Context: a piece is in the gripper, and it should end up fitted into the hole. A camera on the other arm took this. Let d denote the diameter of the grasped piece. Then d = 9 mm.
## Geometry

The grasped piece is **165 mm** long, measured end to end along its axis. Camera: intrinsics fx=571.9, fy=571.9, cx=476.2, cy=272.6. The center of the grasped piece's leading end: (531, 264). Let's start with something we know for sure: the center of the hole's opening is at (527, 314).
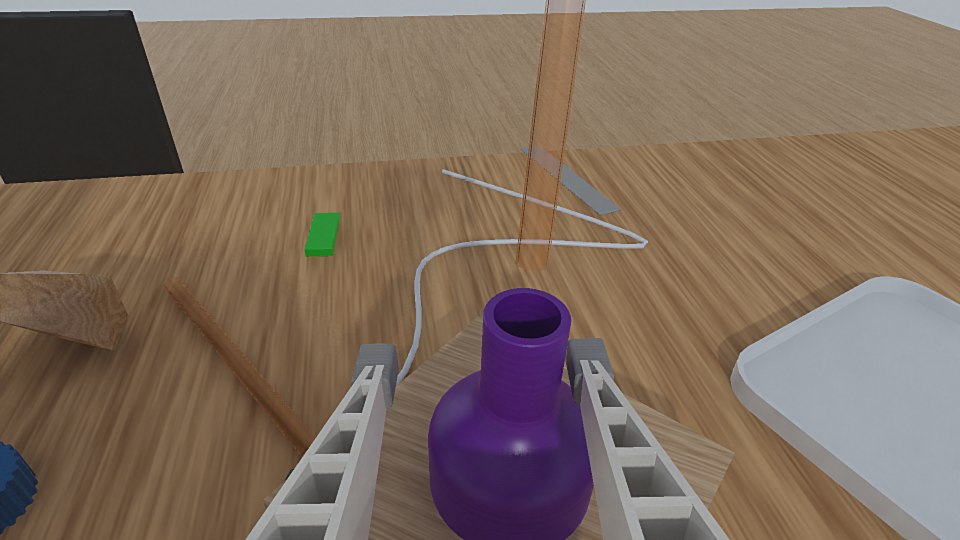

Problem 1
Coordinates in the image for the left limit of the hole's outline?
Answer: (493, 311)
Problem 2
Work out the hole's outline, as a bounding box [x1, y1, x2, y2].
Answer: [493, 293, 561, 338]
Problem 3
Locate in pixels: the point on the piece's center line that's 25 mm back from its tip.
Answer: (543, 173)
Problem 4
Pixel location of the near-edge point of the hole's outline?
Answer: (524, 338)
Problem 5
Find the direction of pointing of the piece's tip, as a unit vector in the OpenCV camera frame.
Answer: [-0.08, 0.92, 0.39]
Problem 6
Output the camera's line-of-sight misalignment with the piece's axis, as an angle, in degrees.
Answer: 68.6
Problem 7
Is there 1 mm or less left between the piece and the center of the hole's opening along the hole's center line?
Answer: No
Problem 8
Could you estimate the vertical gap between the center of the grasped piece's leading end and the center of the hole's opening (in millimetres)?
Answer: 11
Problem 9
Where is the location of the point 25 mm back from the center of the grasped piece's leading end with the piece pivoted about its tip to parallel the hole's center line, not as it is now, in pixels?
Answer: (540, 182)
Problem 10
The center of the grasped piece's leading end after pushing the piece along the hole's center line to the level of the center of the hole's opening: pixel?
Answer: (528, 296)
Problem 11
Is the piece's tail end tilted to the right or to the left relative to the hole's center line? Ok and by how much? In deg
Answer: 1.2° right
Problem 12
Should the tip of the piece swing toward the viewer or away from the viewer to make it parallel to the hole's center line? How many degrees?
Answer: 14.9° away
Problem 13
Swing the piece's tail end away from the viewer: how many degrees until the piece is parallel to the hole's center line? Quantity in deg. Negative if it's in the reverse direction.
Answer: -14.9
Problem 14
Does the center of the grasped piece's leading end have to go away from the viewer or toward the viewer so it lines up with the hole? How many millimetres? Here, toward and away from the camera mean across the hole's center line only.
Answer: 8 mm toward
